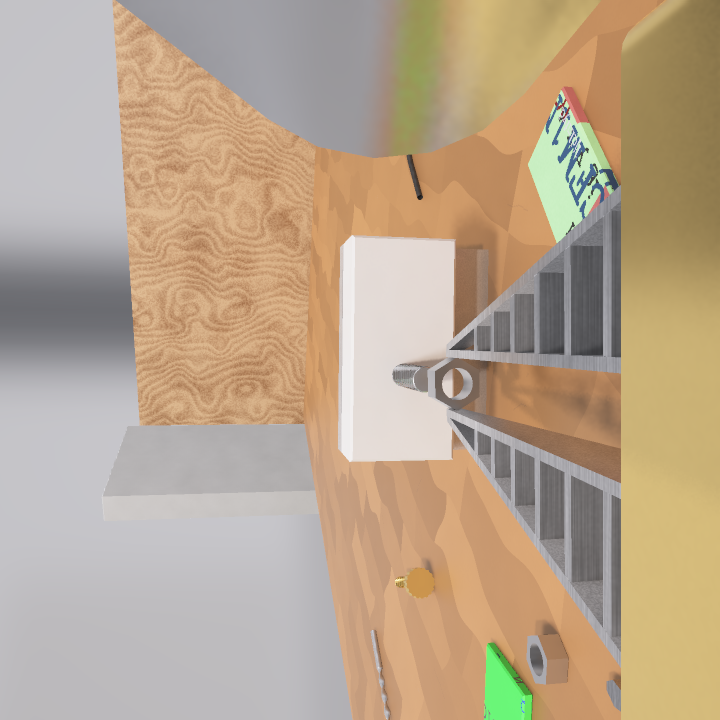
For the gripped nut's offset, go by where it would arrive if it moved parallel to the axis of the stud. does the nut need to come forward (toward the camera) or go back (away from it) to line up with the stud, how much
forward, 4.0 mm
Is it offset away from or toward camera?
Away
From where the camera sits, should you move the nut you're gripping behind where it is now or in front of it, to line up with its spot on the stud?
In front
